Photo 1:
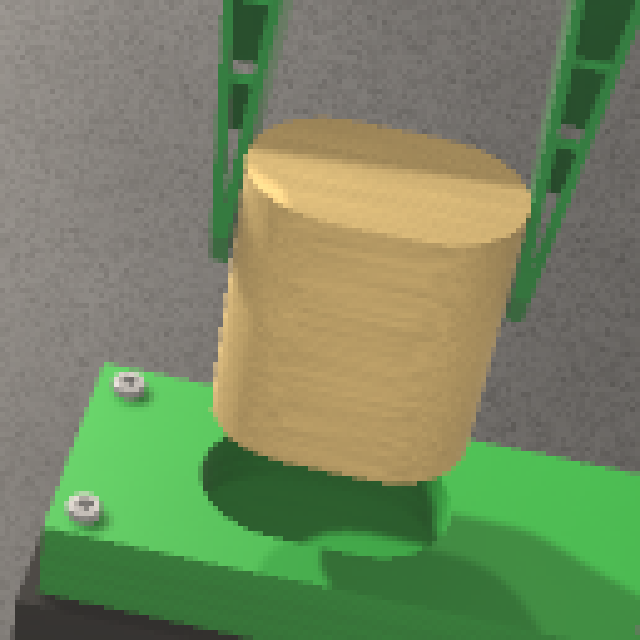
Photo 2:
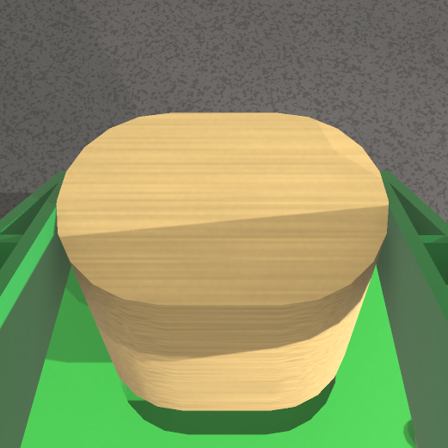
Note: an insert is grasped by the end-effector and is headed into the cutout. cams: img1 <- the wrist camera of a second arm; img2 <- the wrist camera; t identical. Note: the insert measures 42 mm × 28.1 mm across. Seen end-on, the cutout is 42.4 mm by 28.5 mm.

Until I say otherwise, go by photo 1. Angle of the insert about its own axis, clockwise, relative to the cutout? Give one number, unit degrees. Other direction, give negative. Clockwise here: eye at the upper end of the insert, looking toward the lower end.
0

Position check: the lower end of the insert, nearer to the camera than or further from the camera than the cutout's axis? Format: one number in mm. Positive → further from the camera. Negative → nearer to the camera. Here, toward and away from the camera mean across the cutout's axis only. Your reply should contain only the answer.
0

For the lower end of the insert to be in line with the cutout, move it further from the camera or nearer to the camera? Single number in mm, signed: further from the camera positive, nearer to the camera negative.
0

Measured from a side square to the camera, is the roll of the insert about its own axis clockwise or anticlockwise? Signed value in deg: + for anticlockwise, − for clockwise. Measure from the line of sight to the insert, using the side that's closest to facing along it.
-1
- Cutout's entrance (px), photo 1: (326, 489)
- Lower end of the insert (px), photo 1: (340, 416)
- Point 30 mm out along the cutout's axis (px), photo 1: (355, 346)
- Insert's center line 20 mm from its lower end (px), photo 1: (361, 316)
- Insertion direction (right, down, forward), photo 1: [-0.11, 0.70, 0.70]
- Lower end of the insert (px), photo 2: (227, 330)
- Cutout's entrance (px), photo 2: (227, 359)
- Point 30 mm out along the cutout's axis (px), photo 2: (225, 297)
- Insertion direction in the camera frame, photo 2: [0.00, 0.52, 0.85]
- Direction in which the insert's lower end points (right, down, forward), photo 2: [0.00, 0.52, 0.85]
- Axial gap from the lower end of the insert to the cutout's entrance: 16 mm
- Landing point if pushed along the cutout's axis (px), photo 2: (228, 360)
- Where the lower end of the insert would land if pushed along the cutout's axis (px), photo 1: (325, 488)
